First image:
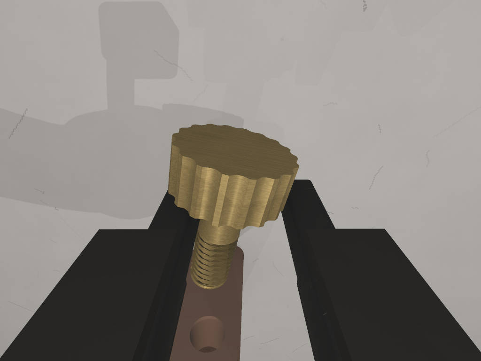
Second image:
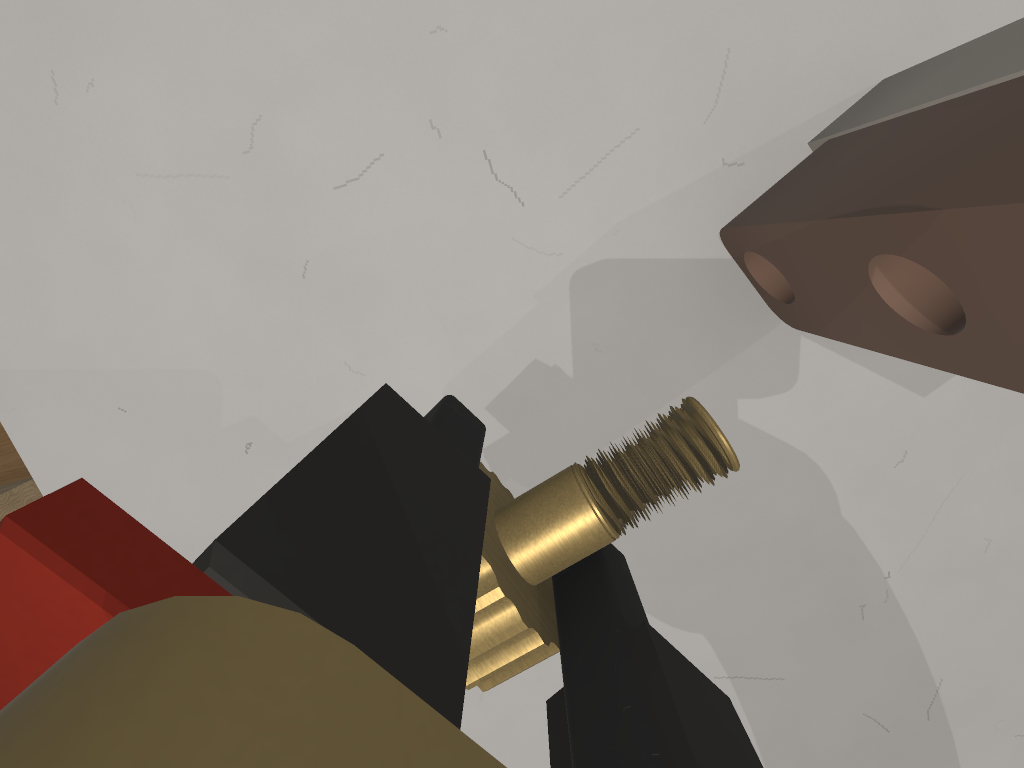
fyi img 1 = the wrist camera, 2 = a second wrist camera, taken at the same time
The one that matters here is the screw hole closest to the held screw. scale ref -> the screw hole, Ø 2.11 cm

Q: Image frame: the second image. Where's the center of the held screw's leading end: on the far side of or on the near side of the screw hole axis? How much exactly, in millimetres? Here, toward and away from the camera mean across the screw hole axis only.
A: Far side, 4.5 mm
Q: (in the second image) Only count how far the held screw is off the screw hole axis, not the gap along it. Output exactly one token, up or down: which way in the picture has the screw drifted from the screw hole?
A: up
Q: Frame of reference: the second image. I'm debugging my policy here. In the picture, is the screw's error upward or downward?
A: Upward
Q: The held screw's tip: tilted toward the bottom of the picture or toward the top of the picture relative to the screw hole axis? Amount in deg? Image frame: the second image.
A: Down, 7 degrees
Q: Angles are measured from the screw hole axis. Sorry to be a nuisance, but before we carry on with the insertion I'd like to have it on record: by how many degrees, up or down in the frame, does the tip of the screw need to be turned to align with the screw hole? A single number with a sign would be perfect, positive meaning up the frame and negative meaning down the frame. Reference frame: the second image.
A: +7°
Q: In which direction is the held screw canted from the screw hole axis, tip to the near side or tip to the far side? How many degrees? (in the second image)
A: Far side, 4 degrees
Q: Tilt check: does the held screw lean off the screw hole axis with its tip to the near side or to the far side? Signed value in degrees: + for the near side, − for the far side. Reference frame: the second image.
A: -4
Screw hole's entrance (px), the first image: (207, 333)
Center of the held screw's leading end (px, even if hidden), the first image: (209, 273)
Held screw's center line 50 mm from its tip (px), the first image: (226, 194)
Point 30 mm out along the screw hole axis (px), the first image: (207, 301)
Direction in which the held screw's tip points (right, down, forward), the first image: [-0.21, 0.85, 0.48]
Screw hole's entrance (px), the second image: (913, 295)
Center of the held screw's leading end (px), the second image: (714, 431)
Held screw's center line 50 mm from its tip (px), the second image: (525, 540)
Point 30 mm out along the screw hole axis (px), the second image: (787, 391)
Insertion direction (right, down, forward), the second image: [0.75, -0.64, -0.16]
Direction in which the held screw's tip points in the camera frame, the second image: [0.84, -0.53, -0.13]
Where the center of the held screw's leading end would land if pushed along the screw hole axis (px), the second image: (895, 293)
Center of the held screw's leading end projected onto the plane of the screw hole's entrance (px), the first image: (208, 324)
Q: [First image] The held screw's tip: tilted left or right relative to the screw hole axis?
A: Left
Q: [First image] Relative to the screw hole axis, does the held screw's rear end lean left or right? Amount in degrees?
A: Right, 8 degrees
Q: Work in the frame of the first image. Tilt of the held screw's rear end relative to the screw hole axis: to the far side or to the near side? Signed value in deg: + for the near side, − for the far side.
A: +1
